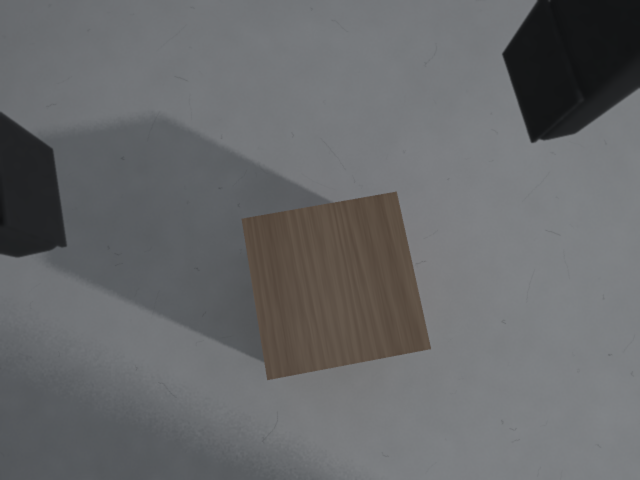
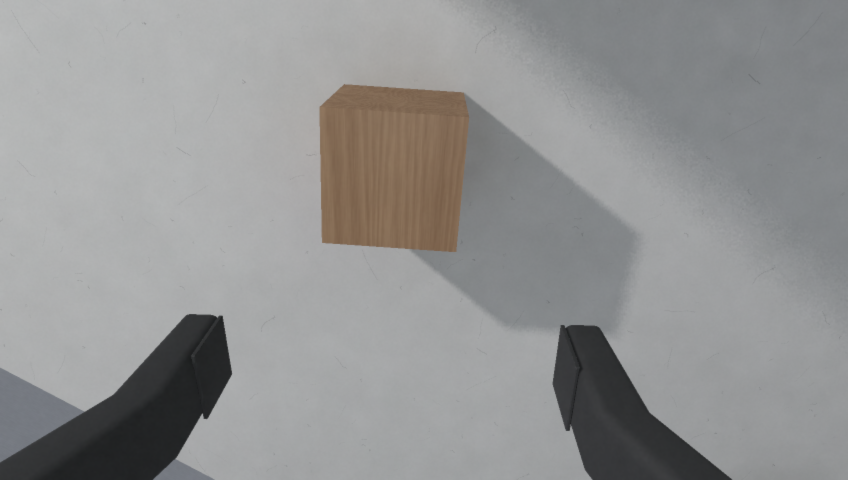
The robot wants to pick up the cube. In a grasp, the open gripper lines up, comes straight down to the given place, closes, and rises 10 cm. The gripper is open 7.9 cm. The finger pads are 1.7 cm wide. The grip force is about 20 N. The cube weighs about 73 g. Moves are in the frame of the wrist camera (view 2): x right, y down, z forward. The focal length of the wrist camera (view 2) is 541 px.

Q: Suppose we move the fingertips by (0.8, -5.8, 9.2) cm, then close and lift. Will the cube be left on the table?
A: No.

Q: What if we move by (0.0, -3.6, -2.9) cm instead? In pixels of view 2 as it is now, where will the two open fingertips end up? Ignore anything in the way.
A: (172, 184) and (593, 193)

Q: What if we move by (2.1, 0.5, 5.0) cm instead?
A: (346, 331) and (583, 338)

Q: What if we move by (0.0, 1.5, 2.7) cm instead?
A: (260, 380) and (533, 388)

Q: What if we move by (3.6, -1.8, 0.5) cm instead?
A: (379, 270) and (697, 279)
